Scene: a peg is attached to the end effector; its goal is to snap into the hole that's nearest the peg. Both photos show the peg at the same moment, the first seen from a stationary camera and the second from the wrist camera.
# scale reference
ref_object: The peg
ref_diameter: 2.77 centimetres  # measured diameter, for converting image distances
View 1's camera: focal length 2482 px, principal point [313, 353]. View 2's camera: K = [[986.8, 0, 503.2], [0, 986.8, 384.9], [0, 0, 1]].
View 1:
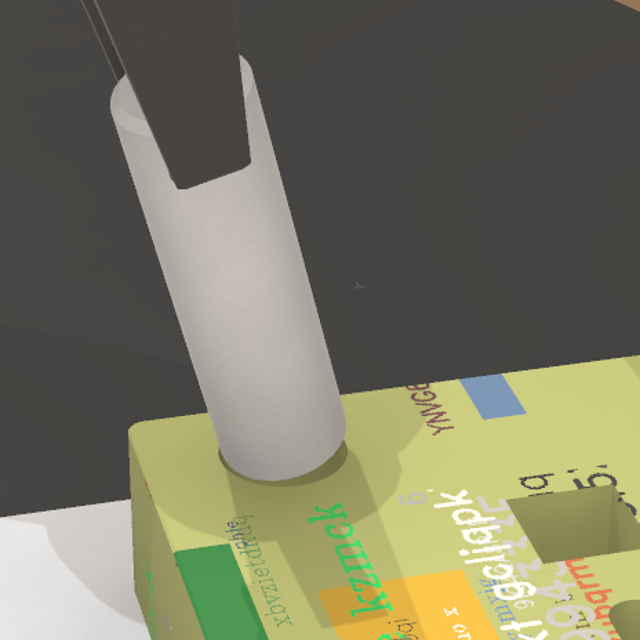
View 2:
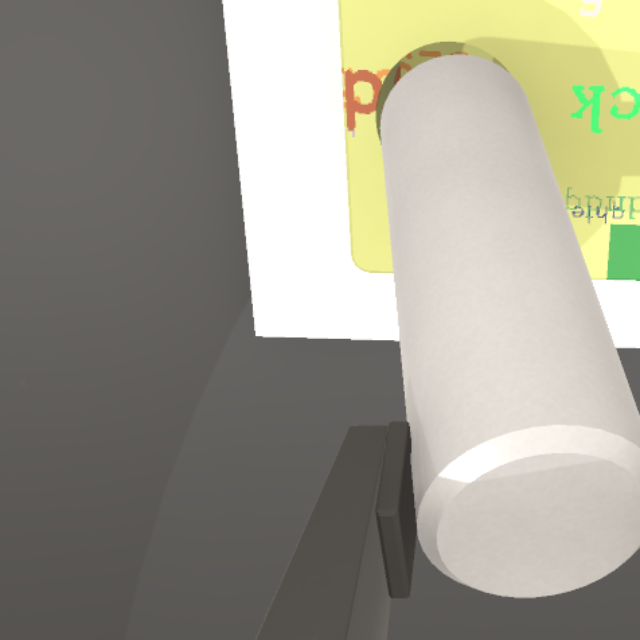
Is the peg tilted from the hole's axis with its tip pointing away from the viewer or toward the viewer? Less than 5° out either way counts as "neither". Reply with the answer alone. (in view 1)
Away

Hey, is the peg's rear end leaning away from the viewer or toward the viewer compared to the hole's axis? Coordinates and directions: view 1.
Toward

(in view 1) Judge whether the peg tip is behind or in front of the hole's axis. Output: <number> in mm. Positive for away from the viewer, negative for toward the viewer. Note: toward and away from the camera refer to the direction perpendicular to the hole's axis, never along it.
-1.2

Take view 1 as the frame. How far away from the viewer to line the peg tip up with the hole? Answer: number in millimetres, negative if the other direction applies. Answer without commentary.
1.2

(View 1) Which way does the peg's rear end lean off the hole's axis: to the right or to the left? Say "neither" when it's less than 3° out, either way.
Left

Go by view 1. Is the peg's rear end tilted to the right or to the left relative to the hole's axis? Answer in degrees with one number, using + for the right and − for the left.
-12

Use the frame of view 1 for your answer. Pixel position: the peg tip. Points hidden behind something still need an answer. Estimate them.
[285, 439]

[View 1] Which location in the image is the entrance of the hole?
[283, 451]

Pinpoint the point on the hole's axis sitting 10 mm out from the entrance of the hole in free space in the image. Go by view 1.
[282, 411]

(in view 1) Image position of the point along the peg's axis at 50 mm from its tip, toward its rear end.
[234, 268]

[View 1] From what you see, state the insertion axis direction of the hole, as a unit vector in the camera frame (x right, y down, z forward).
[0.00, 0.86, 0.50]

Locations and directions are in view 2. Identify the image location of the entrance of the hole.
[450, 120]

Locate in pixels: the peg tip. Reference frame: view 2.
[455, 123]

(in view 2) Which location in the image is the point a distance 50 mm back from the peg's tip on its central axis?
[490, 280]

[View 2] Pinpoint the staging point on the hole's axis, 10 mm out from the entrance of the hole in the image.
[446, 131]

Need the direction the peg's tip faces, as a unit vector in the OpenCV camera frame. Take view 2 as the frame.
[-0.14, -0.65, 0.75]

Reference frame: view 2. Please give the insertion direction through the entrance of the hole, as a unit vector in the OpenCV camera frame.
[0.03, -0.44, 0.90]

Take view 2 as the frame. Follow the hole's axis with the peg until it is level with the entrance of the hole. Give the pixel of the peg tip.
[457, 119]

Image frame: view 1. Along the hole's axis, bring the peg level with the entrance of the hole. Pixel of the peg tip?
[285, 454]

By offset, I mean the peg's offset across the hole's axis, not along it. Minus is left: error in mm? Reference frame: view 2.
1.3 mm

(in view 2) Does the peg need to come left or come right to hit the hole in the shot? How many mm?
Left, 1.3 mm
